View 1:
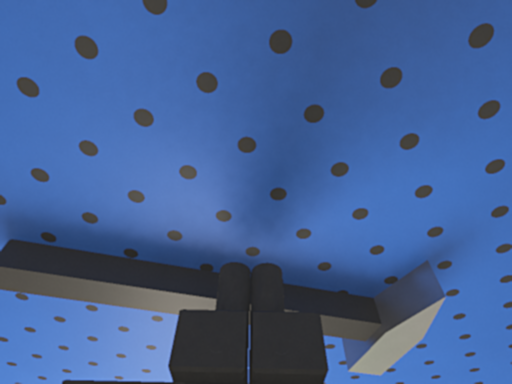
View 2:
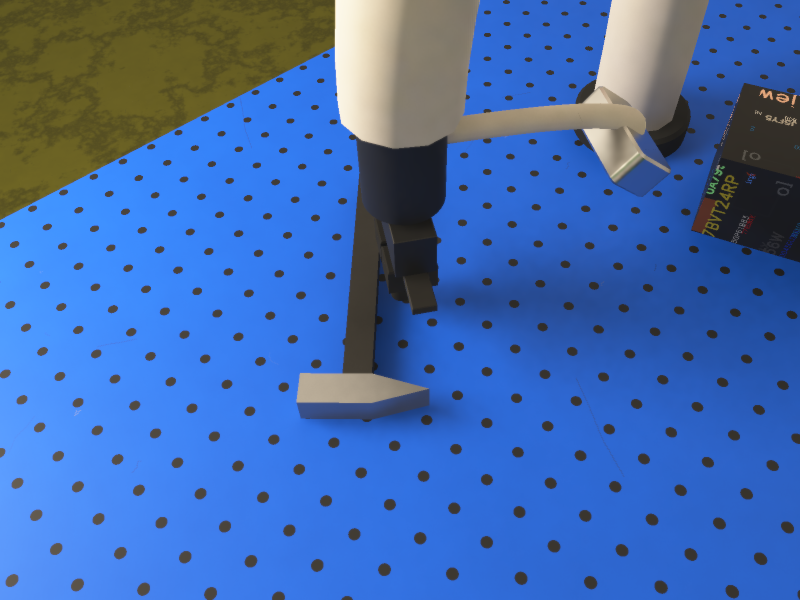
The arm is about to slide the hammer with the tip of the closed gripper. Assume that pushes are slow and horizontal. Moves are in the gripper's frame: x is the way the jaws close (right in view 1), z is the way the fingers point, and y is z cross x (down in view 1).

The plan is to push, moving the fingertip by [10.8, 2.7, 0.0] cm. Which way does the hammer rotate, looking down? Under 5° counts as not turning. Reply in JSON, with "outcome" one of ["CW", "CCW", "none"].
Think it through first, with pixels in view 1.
The push goes from [250, 279] to [473, 319].
In view 1, it goes mostly right.
The center of mass is at [362, 324]. Projected to the push's height, it's at [365, 336].
The push's line passes above the center of mass.
Pushing right, above the center of mass, turns it clockwise.
Answer: {"outcome": "CW"}

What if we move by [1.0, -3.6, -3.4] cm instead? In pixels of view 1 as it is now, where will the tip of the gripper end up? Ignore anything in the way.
[287, 301]

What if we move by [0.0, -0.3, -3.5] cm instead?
[248, 361]

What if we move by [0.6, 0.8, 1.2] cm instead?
[264, 268]

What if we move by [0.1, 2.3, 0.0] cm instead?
[253, 309]
